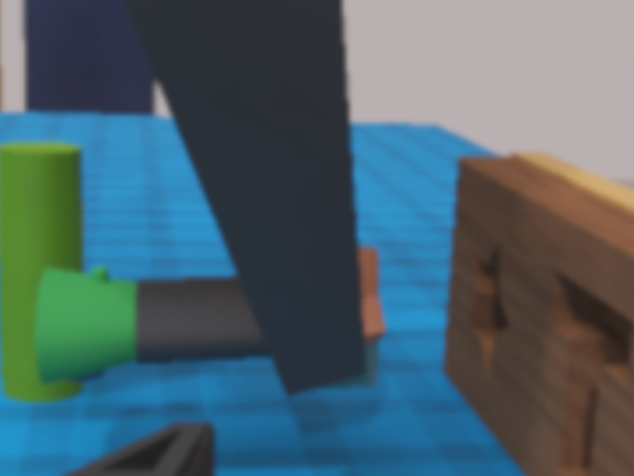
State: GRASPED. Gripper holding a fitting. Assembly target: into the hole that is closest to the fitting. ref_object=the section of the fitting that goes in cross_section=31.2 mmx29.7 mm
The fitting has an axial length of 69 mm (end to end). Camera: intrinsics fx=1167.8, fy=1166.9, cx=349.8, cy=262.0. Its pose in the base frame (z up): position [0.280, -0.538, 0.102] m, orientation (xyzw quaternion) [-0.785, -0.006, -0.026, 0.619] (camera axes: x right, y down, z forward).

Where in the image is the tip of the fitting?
(373, 310)
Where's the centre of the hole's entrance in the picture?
(486, 305)
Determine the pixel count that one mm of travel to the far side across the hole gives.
1.3
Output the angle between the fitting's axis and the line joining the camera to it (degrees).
81°
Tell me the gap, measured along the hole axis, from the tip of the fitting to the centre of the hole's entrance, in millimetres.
31 mm
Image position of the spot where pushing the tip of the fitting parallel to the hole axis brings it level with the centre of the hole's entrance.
(508, 310)
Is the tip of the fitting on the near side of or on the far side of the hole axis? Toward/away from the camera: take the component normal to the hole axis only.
Near side
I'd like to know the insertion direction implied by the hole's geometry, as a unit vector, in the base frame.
[0.99, 0.16, 0.00]
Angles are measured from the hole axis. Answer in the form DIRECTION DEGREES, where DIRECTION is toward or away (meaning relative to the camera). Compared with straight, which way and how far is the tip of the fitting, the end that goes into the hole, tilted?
toward 3
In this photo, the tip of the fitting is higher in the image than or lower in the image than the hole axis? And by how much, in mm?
Lower, 1 mm
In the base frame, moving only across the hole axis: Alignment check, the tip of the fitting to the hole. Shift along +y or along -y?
+y
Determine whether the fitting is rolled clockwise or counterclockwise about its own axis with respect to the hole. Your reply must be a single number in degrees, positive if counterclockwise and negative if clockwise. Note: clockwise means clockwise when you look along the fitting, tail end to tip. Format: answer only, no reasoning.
0
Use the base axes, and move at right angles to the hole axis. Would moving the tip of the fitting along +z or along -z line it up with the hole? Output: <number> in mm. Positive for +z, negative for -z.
-3
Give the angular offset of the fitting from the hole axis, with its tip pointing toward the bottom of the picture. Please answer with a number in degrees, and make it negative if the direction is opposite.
-2
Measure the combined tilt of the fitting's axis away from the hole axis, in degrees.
4°
